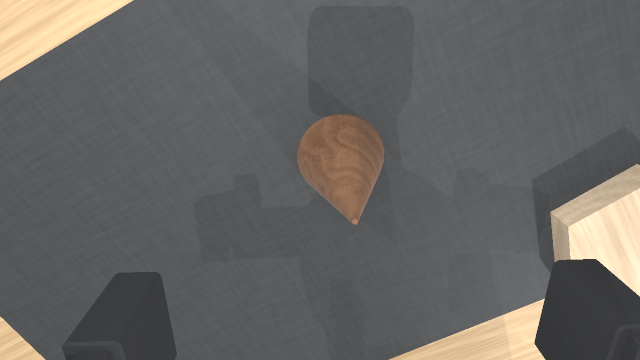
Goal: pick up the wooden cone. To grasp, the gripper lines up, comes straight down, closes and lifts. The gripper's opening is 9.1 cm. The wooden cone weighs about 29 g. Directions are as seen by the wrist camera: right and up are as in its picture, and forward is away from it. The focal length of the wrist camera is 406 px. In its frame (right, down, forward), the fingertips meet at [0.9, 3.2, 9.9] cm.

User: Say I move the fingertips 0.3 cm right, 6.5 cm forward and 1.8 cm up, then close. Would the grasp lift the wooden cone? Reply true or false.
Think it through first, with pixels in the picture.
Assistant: Open fingertips: [236, 215] and [461, 209]
Their height above the table: 6.6 cm
Way in: clear.
The fingers overlap it by 0.9 cm from their tips.
Width at the pads: 0.7 cm
Once gripped, the pads press on it about 15° from head-on.
Weight: about 29 g
Center of mass: [343, 169], 0.0 cm horizontally from the middle of where it's gripped
The pads can hold that.
Answer: true

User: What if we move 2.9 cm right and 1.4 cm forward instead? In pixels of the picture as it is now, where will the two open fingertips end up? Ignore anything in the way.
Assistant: [293, 298] and [616, 288]

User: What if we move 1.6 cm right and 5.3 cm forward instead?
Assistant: [265, 268] and [508, 261]

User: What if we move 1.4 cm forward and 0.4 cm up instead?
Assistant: [189, 283] and [514, 273]

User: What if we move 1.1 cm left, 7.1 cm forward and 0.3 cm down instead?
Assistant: [206, 265] and [423, 258]

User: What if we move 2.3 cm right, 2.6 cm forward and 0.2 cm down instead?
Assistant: [276, 295] and [571, 286]
